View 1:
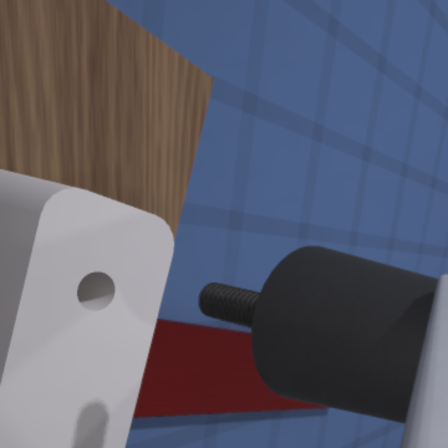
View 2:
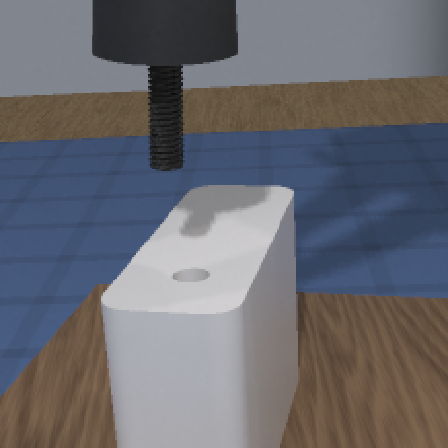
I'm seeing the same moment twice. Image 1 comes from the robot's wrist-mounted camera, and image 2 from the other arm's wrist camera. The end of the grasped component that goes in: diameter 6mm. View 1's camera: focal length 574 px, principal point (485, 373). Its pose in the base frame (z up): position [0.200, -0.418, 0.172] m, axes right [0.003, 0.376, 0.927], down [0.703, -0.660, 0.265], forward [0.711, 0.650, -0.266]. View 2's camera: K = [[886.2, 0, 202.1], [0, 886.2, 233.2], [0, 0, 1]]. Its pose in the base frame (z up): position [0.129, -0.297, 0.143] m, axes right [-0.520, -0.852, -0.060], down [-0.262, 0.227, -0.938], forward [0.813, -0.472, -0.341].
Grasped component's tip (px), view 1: (212, 299)
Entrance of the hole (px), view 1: (96, 291)
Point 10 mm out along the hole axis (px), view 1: (141, 305)
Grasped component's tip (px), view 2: (166, 166)
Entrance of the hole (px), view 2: (191, 275)
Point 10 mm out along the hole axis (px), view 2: (187, 223)
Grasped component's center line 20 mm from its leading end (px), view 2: (165, 48)
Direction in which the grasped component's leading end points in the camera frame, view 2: [0.00, 0.92, 0.39]
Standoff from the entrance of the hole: 22 mm
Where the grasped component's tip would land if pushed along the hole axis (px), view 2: (175, 283)
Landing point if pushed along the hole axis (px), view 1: (111, 270)

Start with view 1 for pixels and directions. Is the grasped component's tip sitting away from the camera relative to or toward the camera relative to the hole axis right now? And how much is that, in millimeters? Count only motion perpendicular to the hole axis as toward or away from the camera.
Away, 2 mm

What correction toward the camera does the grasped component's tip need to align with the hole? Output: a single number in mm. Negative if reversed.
2

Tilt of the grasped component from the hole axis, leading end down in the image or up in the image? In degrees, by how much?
Down, 2°

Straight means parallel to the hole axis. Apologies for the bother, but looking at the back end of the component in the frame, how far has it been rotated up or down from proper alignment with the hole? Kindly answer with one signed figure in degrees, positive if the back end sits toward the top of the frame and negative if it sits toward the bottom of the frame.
+2°

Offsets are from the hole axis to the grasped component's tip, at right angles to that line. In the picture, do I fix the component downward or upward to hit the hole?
Fix it downward in the picture.

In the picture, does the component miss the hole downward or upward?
It misses upward in the picture.

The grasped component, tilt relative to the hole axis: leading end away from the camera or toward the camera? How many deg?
Away, 4°

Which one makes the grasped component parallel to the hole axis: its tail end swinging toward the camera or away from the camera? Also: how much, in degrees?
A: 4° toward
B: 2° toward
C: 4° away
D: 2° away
C

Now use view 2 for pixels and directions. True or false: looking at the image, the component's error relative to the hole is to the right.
False
